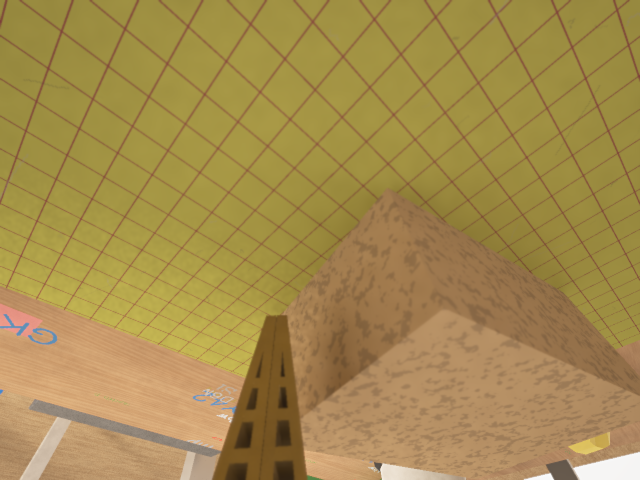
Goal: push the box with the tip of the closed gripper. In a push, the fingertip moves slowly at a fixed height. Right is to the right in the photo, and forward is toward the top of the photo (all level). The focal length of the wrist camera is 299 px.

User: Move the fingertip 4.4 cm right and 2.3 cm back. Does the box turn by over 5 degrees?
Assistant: No

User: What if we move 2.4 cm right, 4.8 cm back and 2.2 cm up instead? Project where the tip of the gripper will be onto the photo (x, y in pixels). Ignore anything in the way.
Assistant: [339, 433]

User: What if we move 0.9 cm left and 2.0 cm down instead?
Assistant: [260, 290]

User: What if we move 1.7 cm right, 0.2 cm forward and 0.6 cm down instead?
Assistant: [320, 310]

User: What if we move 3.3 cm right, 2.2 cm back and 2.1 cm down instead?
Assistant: [351, 316]
